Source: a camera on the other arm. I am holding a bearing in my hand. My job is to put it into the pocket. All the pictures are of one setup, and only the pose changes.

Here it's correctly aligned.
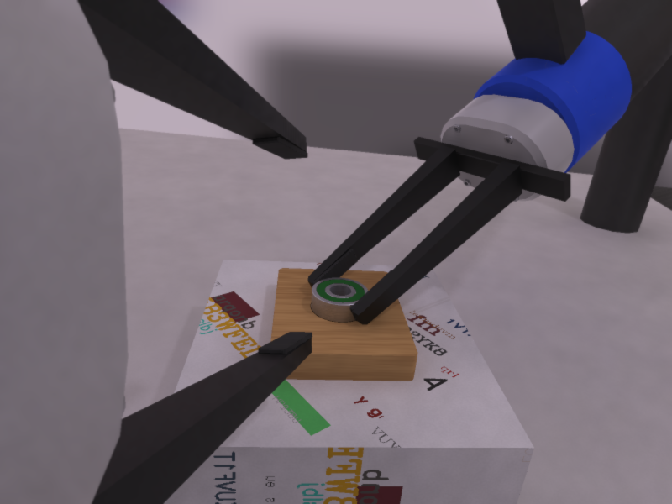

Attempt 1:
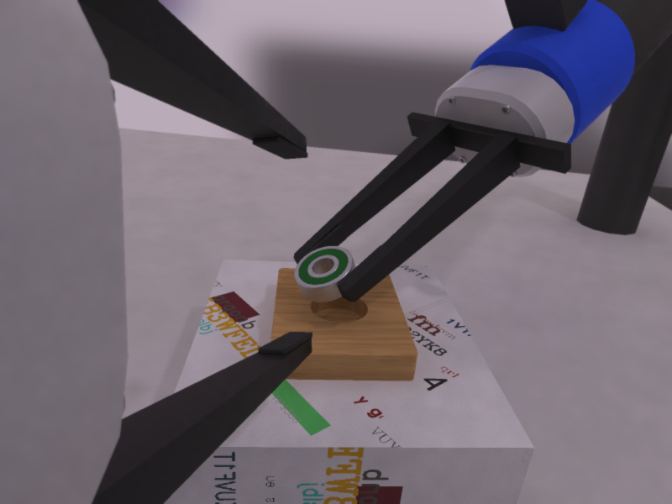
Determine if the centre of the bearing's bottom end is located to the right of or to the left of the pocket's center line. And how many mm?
6 mm left
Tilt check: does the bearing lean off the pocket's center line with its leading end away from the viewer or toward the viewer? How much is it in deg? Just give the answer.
16.9° away

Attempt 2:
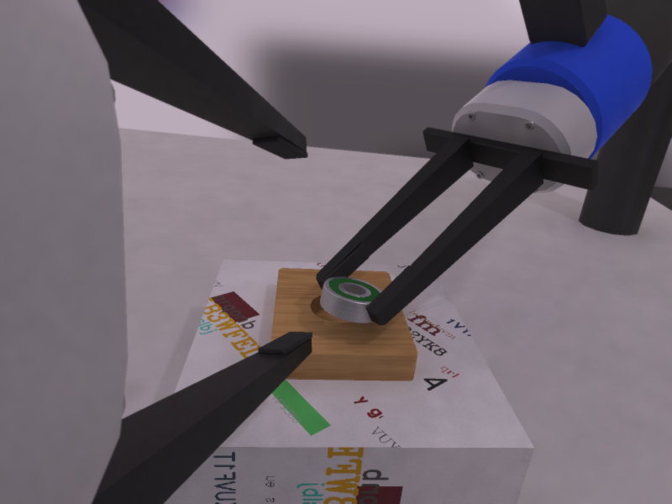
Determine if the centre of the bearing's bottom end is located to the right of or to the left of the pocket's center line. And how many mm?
5 mm right
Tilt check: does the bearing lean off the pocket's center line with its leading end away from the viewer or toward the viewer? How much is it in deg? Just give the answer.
5.9° toward

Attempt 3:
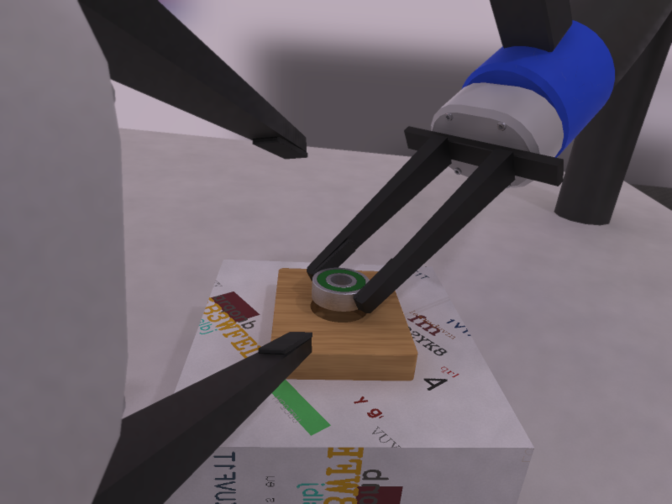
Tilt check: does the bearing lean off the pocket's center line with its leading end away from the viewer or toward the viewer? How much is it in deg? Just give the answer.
0.0°

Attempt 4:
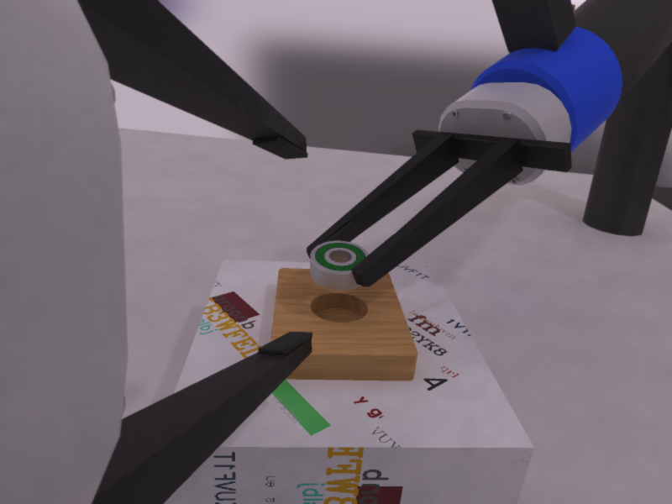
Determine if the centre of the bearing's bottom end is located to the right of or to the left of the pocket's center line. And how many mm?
1 mm left
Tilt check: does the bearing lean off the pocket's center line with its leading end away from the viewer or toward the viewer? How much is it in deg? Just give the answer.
9.4° away
